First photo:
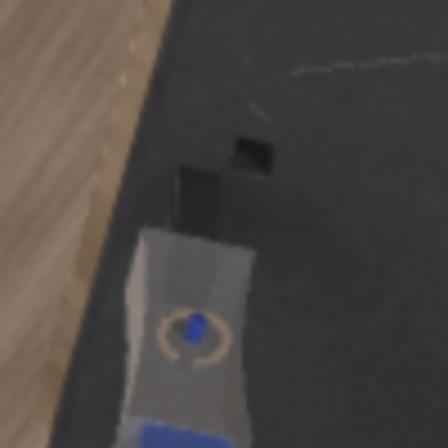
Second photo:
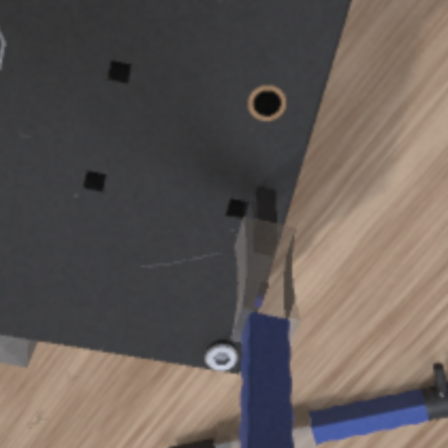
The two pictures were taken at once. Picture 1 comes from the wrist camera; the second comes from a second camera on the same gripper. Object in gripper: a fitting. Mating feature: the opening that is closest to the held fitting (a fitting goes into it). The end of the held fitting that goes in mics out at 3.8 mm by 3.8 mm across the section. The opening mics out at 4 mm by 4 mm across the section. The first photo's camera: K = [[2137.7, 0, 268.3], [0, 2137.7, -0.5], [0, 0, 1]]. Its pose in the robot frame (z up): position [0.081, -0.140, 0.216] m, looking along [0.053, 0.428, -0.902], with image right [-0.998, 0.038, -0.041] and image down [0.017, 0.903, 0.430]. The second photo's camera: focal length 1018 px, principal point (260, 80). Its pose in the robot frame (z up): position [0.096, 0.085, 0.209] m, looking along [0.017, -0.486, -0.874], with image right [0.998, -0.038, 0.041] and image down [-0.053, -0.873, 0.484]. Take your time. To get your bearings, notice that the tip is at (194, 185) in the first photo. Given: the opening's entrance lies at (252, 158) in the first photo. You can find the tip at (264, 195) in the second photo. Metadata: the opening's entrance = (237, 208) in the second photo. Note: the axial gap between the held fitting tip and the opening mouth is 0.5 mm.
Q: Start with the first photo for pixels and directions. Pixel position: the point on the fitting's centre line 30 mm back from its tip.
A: (183, 377)
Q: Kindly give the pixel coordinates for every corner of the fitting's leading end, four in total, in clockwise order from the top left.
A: (179, 164), (218, 173), (209, 205), (170, 197)
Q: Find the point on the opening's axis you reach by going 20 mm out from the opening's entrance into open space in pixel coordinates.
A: (233, 299)
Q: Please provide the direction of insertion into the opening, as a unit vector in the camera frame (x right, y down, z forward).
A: [0.08, -0.55, 0.83]
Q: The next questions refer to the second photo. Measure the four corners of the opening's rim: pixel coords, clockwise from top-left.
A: (230, 198), (249, 202), (244, 219), (225, 215)
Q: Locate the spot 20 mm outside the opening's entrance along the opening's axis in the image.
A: (243, 259)
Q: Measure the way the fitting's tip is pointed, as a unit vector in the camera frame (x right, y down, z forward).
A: [0.00, -0.46, 0.89]
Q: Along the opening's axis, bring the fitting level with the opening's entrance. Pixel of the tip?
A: (264, 194)
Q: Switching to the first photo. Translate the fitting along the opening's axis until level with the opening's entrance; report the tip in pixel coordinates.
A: (195, 182)
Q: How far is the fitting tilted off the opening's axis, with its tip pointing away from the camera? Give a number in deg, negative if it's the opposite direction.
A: 7
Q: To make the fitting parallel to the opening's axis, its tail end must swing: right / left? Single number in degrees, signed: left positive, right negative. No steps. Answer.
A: 4
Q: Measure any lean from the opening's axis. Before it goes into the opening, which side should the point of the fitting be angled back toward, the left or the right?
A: It should be angled back toward the right.
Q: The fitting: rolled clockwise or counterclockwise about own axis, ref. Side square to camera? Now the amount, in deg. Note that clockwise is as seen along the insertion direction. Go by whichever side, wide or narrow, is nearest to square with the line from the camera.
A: Unclear from this view: probably between 21° clockwise and 12° counterclockwise. I'd look again from closer, or from another side.
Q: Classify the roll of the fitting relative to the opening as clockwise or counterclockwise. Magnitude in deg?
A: Unclear from this view: somewhere between 15° clockwise and 15° counterclockwise. A closer look or another angle would help.
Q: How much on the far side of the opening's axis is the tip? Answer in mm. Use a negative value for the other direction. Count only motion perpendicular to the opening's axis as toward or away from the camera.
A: 3.9
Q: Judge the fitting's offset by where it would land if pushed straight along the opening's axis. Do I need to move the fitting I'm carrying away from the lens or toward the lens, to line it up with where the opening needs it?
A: I need to move it toward the lens.
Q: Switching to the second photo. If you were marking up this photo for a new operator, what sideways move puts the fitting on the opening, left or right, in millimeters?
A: Left, 5.9 mm
